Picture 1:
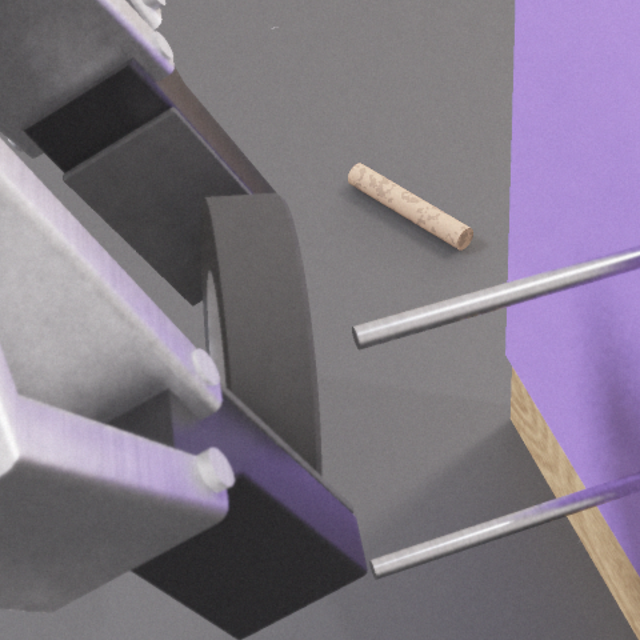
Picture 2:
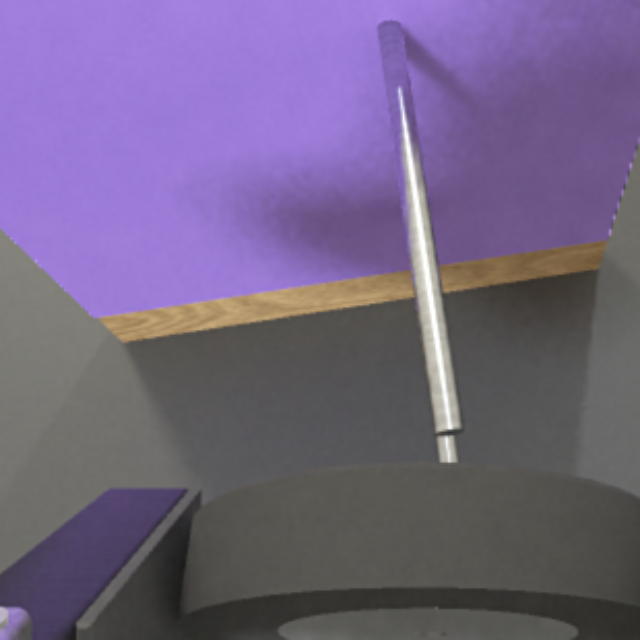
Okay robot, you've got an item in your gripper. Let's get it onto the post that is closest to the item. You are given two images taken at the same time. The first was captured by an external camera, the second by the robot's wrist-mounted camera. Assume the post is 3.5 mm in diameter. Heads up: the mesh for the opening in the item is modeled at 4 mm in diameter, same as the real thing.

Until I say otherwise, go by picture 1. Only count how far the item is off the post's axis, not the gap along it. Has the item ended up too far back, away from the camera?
Yes
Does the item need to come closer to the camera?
Yes.
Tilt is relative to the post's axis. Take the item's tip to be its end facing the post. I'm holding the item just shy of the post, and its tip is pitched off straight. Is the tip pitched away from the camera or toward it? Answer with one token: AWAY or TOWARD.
TOWARD
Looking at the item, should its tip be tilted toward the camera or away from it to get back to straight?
away
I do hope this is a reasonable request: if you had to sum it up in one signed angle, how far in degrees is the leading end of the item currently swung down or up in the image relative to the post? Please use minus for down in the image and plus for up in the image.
-10.9°
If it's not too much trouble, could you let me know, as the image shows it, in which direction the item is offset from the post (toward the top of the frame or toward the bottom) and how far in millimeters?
Toward the bottom of the frame, 2.7 mm
